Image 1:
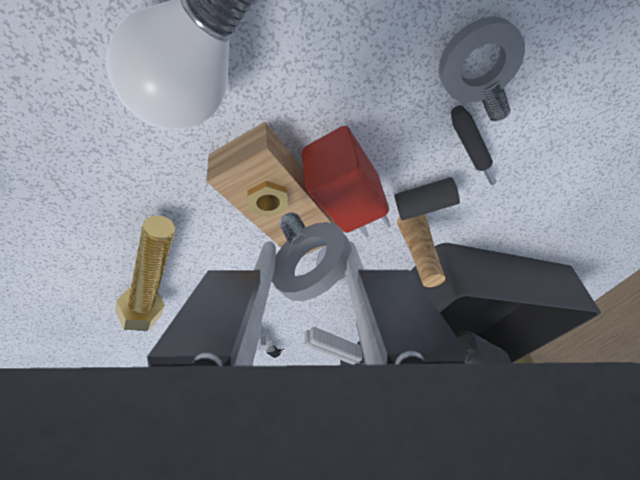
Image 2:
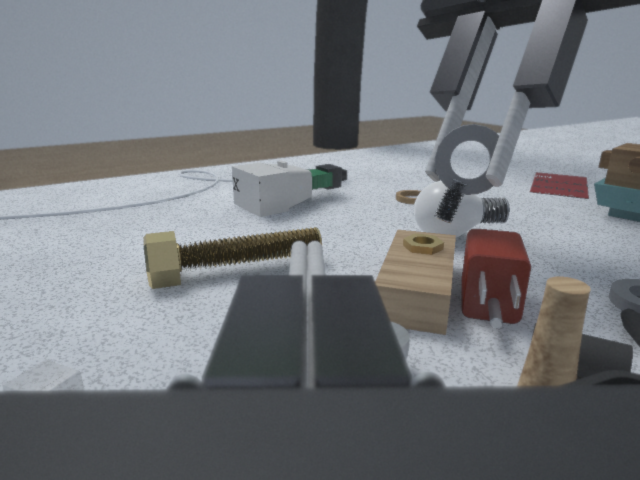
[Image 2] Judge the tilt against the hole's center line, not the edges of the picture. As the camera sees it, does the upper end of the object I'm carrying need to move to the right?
No
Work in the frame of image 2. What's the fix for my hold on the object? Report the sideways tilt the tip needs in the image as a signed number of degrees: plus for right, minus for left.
18.7°
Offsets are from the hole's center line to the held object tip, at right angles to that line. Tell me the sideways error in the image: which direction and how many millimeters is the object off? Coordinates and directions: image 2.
Right, 8 mm
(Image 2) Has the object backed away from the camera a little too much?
No
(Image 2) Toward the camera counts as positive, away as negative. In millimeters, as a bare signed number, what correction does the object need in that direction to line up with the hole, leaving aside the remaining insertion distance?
-4
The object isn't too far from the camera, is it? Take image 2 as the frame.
No, it isn't.
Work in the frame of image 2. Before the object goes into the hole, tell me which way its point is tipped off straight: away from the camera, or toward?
Toward
